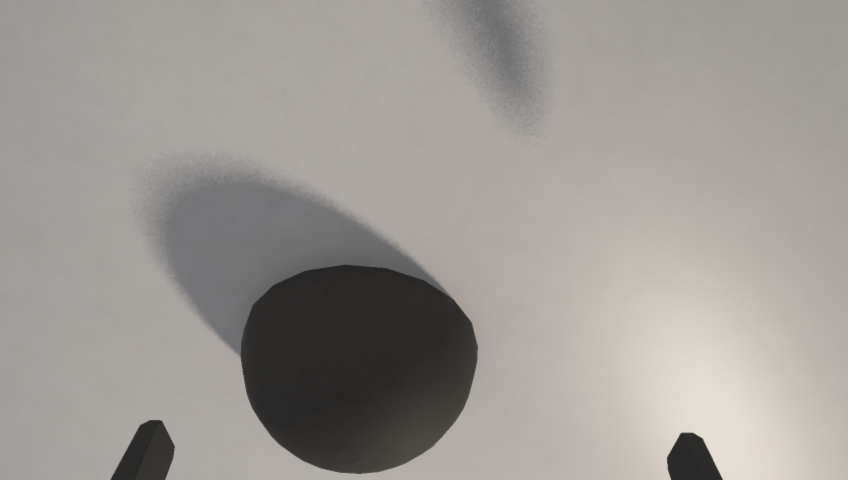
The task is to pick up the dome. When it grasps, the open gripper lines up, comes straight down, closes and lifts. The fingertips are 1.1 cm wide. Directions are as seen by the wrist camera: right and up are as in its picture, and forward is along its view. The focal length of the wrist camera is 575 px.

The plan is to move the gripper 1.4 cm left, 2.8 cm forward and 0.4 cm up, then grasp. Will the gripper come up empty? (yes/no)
no

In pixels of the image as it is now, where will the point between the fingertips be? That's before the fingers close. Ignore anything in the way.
[361, 380]

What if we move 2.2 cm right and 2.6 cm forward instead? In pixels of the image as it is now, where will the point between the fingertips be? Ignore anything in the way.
[520, 400]
